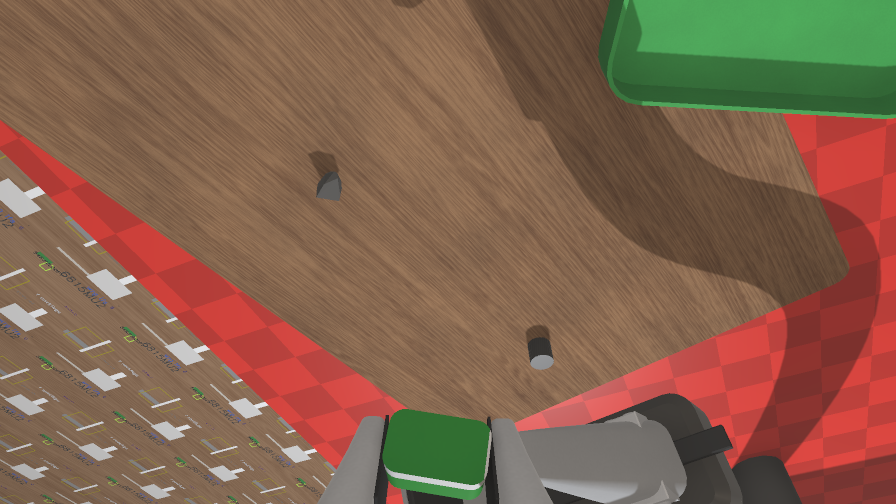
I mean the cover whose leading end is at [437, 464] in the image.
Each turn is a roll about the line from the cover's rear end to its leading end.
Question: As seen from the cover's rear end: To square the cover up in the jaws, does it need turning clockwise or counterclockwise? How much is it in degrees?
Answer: 8° counterclockwise

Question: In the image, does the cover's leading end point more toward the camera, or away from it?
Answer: away
